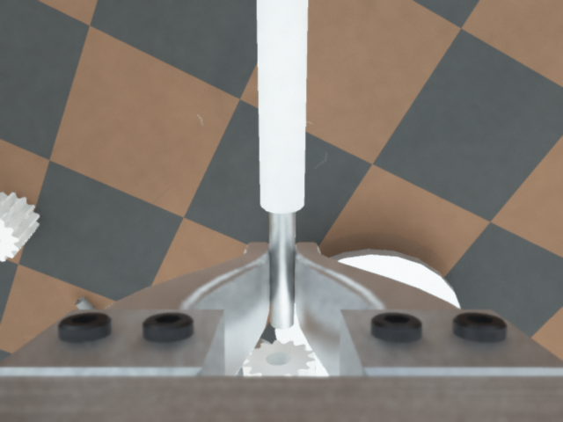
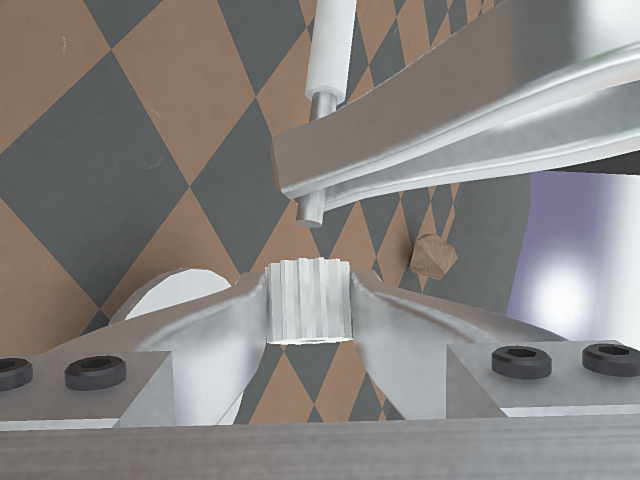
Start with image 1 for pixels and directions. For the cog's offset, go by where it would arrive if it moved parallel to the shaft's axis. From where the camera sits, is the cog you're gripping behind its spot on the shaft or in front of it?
In front
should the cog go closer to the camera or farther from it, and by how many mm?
farther from the camera, 1.7 mm
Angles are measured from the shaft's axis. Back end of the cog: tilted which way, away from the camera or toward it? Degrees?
Toward the camera, 9°
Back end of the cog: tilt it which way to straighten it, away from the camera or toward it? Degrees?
Away from the camera, 9°
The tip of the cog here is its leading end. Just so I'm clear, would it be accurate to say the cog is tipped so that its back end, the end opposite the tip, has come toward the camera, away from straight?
Yes
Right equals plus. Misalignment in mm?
-1.1 mm
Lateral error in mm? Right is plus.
-1.1 mm
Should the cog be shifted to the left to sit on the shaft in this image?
No
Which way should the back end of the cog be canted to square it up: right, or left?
It should be canted left.
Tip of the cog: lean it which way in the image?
Right
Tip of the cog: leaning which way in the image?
Left
